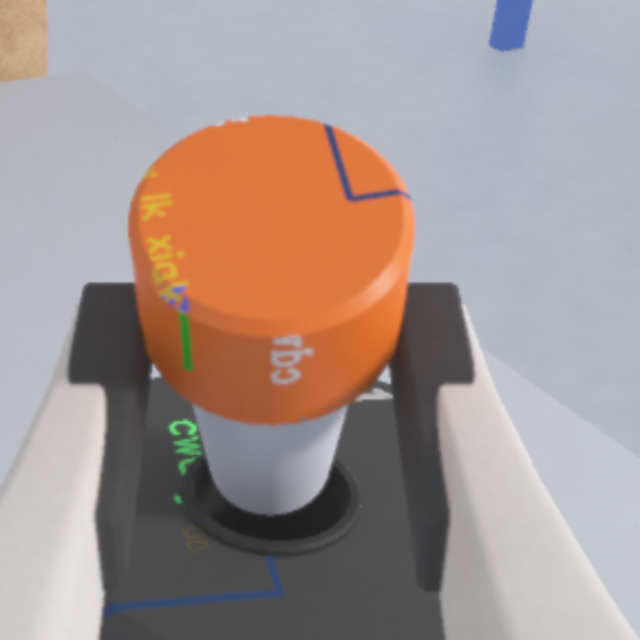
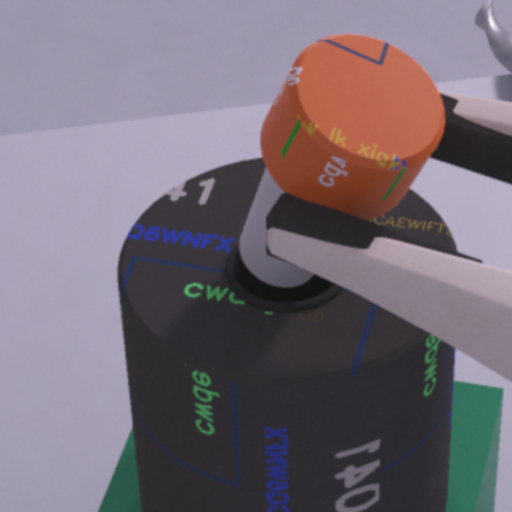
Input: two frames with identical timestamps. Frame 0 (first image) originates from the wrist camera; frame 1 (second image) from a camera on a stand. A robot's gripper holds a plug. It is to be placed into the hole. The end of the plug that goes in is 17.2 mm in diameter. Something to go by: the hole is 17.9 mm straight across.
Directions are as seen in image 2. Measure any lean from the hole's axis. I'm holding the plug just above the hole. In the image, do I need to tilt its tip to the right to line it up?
Yes
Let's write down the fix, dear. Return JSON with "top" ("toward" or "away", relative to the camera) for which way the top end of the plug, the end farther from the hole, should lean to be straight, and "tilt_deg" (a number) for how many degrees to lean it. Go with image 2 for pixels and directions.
{"top": "away", "tilt_deg": 15}
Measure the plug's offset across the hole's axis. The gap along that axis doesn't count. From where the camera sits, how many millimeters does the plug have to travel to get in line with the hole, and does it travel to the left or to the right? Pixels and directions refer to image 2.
1.3 mm, to the right
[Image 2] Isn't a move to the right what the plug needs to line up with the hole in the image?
Yes
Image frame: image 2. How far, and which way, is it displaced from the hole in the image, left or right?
1.3 mm left
